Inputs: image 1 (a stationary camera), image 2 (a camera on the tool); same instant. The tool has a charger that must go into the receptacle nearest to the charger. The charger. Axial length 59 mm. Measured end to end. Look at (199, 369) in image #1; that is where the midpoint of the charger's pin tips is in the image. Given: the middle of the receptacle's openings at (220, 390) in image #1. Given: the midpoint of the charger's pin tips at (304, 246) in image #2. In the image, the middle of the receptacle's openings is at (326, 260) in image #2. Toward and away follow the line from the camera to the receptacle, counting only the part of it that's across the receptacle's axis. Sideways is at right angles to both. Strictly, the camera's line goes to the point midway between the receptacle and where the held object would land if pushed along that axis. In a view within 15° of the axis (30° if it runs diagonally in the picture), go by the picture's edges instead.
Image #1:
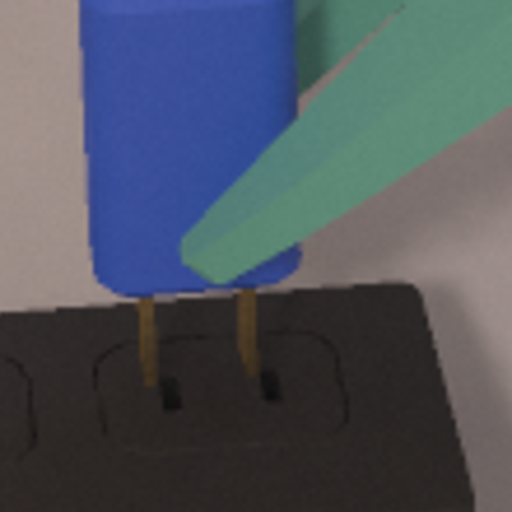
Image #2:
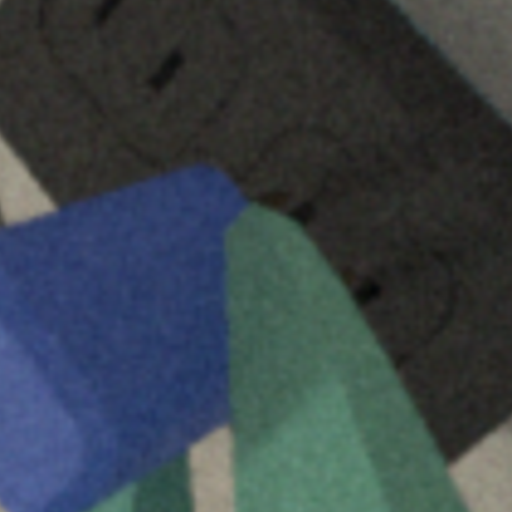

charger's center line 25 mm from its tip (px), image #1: (193, 199)
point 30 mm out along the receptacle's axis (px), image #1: (216, 186)
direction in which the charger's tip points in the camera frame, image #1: [0.02, 0.91, 0.41]
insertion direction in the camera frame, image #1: [0.01, 0.91, 0.41]
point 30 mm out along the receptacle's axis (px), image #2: (197, 326)
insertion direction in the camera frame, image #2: [0.58, -0.15, 0.80]
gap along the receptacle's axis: 3.0 mm
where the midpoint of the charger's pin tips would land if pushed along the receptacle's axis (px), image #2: (315, 241)
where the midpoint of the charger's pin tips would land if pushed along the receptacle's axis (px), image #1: (199, 389)
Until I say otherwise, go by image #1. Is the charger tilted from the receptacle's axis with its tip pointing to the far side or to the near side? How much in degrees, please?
0°
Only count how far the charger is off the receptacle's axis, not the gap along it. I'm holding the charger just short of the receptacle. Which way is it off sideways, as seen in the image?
Left.
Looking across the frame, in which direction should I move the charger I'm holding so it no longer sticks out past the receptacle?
To the right.
